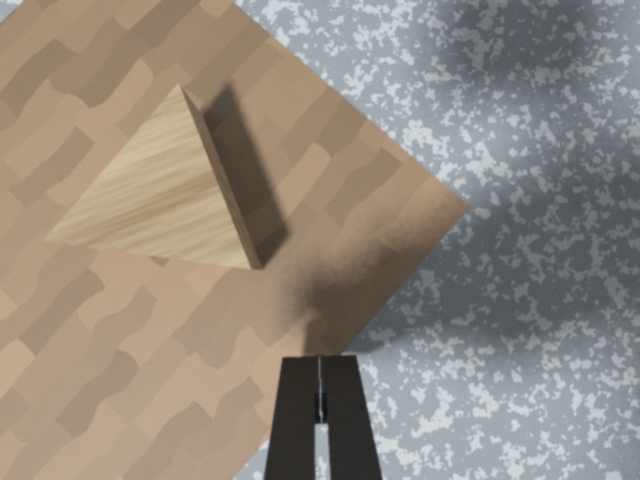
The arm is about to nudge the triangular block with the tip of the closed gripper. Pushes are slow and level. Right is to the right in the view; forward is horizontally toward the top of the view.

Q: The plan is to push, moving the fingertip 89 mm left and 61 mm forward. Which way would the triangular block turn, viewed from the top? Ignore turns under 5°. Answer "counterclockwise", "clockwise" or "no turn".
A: clockwise

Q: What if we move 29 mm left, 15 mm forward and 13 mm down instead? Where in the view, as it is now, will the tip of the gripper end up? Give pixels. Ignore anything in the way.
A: [250, 325]
